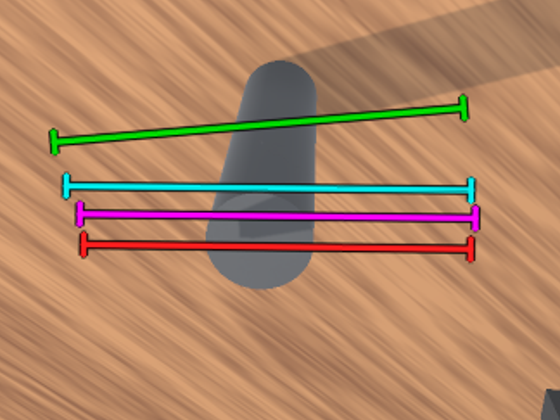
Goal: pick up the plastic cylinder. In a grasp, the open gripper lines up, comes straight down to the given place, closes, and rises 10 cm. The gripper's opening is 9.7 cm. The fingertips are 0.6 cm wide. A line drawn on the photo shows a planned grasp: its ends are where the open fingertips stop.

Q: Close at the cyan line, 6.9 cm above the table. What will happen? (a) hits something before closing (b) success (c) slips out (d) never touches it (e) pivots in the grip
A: b
